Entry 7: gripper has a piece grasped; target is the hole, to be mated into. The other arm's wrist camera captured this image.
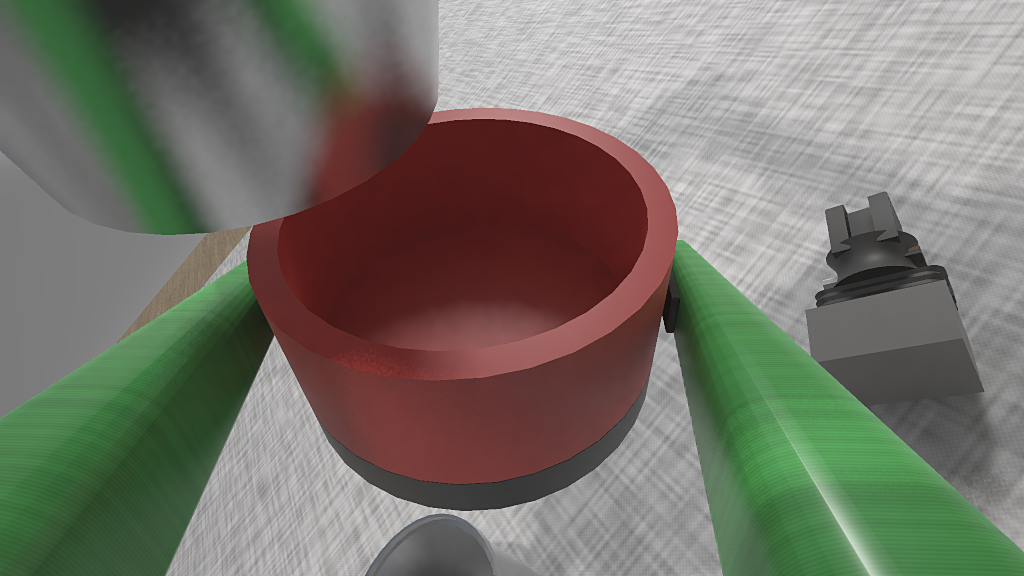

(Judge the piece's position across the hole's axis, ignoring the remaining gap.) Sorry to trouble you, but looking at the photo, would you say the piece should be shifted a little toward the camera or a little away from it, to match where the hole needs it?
toward

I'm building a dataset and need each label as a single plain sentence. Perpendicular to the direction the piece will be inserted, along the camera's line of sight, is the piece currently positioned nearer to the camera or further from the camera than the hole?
It is positioned further from the camera.

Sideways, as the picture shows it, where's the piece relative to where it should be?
Too far left

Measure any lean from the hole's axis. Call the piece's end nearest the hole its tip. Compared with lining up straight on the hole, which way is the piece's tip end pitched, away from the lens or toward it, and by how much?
Away from the lens, 5°
